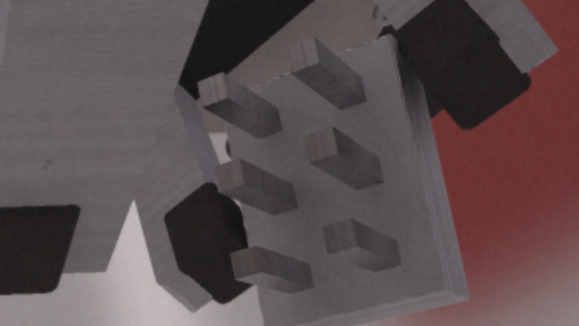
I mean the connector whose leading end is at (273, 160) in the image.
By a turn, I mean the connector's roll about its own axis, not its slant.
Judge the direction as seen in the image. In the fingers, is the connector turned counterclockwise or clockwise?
Clockwise
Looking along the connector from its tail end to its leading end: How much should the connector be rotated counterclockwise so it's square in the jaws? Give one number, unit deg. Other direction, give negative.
-22
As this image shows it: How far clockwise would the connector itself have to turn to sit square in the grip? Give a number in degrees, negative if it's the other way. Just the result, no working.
-22
